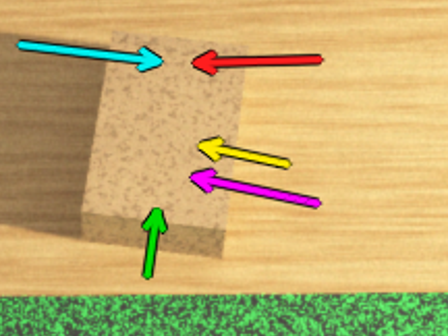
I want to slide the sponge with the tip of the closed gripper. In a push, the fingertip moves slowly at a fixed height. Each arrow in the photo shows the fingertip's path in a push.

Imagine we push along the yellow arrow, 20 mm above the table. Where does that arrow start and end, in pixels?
From [287, 164] to [202, 145]

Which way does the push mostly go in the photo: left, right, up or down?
left

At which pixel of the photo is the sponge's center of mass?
[166, 142]

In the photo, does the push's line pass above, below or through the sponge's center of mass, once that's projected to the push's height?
Through it

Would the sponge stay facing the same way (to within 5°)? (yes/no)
yes
